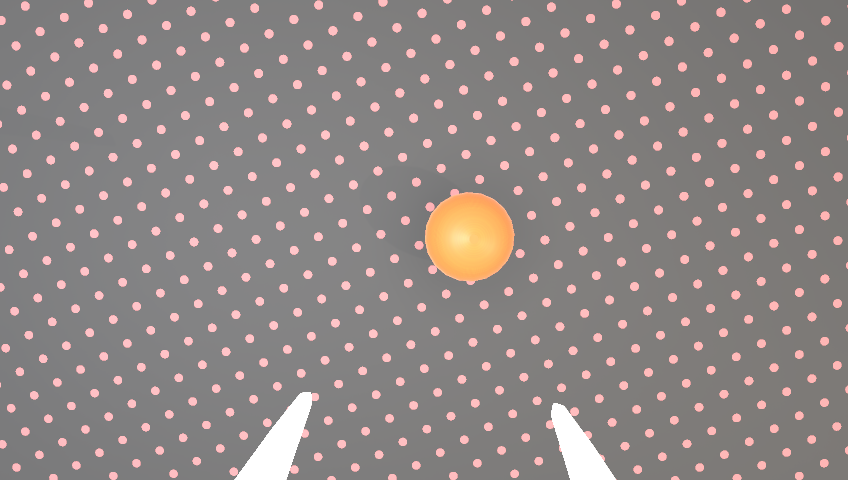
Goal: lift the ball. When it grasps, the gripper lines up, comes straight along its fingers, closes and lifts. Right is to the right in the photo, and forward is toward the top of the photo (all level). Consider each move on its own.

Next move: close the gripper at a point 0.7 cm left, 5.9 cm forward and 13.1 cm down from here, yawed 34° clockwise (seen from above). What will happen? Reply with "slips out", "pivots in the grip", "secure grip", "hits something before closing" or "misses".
hits something before closing

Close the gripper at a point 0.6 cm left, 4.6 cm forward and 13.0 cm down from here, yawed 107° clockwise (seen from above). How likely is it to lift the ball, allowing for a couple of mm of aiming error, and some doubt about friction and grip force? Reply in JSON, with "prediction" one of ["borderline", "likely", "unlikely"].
{"prediction": "unlikely"}

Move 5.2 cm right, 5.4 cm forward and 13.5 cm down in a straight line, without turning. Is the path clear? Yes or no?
No

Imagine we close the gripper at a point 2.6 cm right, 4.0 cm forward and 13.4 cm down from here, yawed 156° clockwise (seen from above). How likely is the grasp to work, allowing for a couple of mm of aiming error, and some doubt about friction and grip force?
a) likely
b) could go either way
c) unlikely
b

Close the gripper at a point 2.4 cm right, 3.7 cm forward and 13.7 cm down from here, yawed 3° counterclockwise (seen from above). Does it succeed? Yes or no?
Yes

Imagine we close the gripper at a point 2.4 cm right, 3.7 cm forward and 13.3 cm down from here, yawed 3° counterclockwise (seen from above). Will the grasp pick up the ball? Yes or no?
Yes

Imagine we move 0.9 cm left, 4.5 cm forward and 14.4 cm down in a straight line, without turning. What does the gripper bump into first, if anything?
The ball
